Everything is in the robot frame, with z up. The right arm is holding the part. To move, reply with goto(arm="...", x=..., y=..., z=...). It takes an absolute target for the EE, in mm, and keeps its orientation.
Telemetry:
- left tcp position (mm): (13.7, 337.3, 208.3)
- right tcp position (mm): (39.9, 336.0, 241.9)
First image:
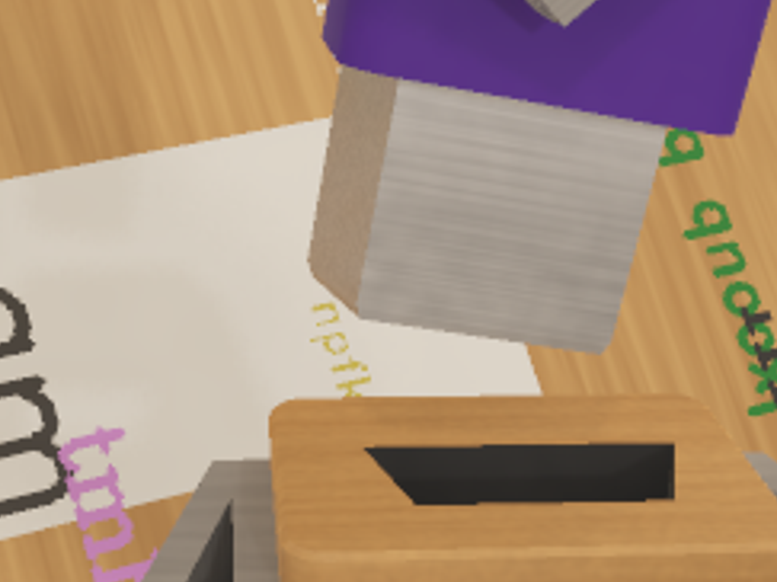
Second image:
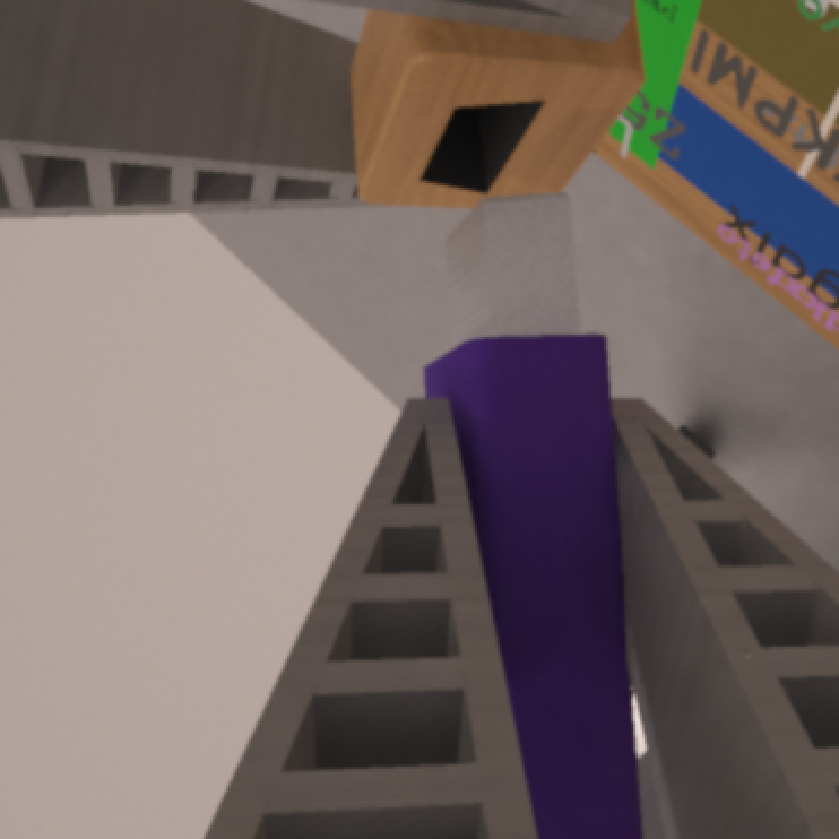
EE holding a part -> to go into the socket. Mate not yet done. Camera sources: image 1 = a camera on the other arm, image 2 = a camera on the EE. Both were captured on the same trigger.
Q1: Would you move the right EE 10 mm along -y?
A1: goto(arm="right", x=39.9, y=326.0, z=241.9)
